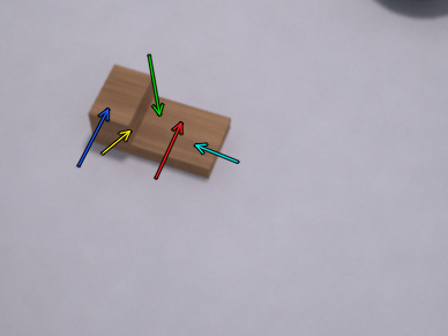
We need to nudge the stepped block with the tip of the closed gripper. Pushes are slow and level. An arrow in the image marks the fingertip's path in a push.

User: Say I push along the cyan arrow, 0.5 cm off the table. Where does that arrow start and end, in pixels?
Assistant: From (237, 162) to (196, 145)

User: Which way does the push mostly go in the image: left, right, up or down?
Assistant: left

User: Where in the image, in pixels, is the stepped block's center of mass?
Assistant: (147, 120)

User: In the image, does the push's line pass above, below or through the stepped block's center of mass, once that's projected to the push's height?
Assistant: Through it

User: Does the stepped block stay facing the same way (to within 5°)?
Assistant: Yes
